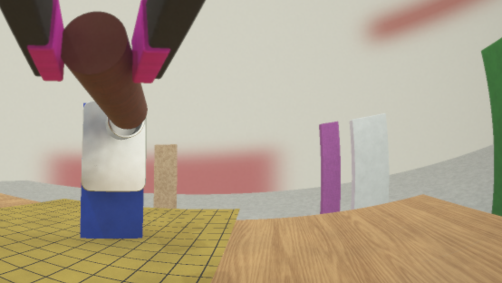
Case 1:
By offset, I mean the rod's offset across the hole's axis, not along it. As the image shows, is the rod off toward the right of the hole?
No
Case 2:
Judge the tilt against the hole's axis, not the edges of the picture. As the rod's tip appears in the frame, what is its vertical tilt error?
Tip tilted down
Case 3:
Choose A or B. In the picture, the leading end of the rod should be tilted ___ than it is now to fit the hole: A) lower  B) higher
B
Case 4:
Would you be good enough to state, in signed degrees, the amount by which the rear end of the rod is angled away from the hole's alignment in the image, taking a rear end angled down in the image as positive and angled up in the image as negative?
-8°
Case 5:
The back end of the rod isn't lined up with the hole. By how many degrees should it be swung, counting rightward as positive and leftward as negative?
+13°
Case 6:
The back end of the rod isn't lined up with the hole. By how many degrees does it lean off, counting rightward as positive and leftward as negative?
-13°
